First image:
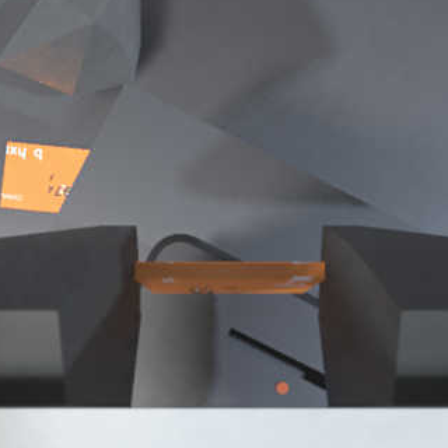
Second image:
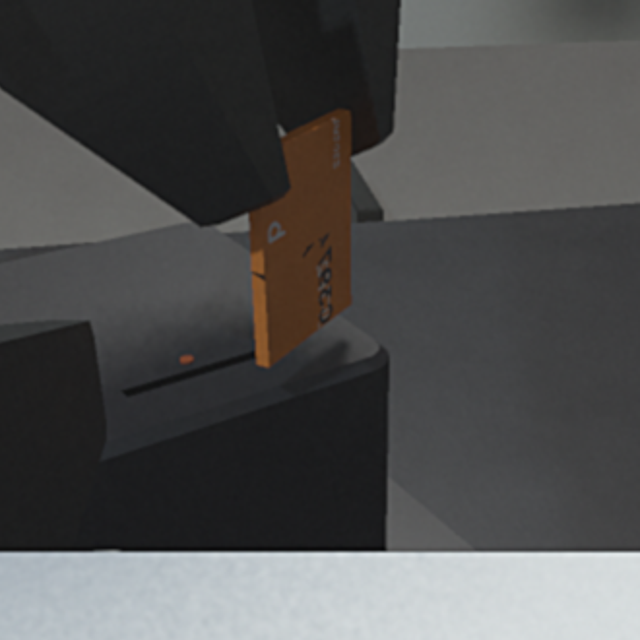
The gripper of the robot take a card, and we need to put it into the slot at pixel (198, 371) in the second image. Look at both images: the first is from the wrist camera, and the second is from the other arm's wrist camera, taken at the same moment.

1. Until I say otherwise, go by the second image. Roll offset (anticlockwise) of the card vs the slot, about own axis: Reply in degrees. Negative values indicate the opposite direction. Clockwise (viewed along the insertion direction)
+27
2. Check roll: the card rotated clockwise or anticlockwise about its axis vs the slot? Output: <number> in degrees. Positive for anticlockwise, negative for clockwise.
+27
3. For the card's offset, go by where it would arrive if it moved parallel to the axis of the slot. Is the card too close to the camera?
No.
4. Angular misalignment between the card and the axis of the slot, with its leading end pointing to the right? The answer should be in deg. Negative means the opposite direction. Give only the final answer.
0
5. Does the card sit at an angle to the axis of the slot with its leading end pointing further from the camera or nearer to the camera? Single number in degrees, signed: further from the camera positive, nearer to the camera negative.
0
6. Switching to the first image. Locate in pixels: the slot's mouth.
[293, 366]
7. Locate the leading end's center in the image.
[228, 286]
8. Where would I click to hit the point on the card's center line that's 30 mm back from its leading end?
[229, 271]
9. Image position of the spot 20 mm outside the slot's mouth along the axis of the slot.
[304, 370]
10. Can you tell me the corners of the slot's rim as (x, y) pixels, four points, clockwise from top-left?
[231, 327], [361, 392], [355, 405], [224, 340]
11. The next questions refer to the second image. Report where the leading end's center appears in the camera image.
[306, 333]
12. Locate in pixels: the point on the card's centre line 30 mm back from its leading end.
[301, 144]
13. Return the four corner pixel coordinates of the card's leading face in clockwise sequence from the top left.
[257, 365], [340, 302], [351, 305], [269, 368]
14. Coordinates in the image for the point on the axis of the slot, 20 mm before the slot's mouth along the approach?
[187, 251]
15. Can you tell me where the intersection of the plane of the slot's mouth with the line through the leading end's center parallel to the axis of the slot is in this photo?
[307, 362]
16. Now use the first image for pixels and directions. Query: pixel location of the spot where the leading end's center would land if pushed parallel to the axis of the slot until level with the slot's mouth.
[228, 288]
